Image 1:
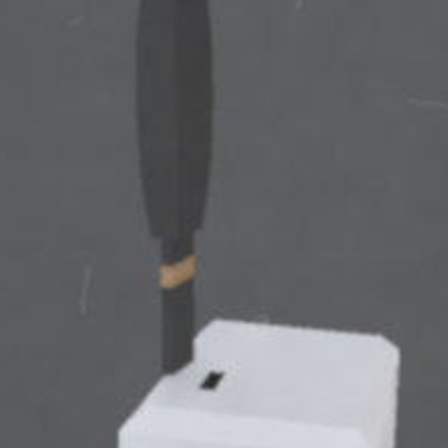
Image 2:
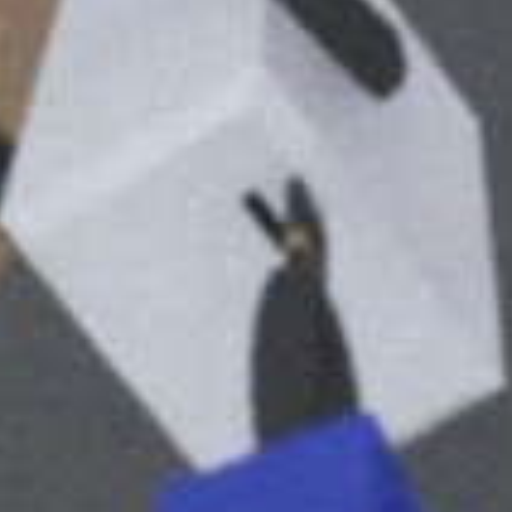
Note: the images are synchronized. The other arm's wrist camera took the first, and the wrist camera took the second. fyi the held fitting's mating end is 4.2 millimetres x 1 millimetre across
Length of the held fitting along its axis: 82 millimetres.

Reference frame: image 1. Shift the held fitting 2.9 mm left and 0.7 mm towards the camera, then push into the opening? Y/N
No. That move goes the wrong way. Tilt the held fitting's tail end 3° right, pivoting on its tip. Roll it 12° counterclockwise, as seen from its tail end. Shift the held fitting 2.9 mm right and 0.7 mm towards the camera. Then slide it straight in.
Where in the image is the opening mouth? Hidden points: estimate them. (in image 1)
(212, 380)
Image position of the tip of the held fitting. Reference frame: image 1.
(179, 367)
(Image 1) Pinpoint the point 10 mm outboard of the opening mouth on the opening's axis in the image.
(217, 264)
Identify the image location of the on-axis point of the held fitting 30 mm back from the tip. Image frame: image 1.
(174, 15)
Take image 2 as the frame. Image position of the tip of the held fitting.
(306, 204)
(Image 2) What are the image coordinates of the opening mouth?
(267, 220)
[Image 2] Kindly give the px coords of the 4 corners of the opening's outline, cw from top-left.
(239, 199), (255, 189), (296, 242), (279, 252)
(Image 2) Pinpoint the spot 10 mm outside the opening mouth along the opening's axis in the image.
(261, 306)
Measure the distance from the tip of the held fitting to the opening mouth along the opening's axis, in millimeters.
0.8 mm
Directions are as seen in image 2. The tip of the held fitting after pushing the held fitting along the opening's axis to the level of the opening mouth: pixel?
(306, 197)
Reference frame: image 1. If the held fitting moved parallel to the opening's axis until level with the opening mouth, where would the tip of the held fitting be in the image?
(178, 377)
